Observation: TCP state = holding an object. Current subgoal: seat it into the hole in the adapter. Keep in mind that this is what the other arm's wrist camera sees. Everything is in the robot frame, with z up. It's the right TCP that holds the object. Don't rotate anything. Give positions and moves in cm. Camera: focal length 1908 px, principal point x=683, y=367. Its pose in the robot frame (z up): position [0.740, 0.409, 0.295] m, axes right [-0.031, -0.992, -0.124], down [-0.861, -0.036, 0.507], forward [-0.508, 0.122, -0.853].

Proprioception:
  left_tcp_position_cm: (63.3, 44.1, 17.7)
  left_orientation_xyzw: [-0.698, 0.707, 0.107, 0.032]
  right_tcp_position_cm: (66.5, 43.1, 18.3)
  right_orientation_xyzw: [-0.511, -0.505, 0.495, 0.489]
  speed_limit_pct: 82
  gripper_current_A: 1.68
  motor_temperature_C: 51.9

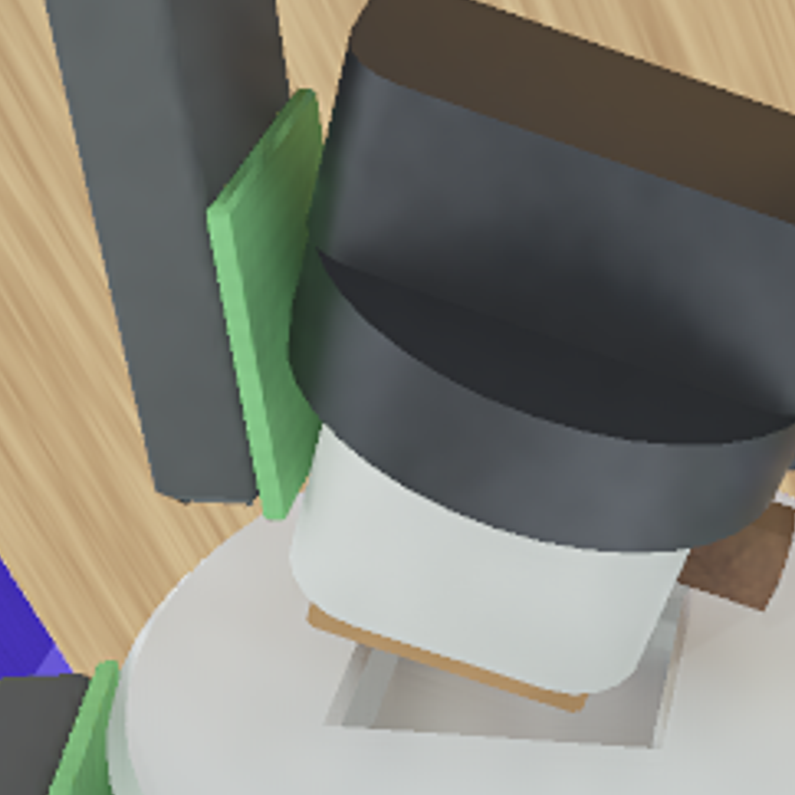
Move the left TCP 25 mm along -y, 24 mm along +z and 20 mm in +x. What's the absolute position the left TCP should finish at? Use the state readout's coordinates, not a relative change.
(65.3, 41.6, 20.1)

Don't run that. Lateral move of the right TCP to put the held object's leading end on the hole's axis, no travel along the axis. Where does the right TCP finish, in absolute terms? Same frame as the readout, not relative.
(66.5, 42.7, 18.3)
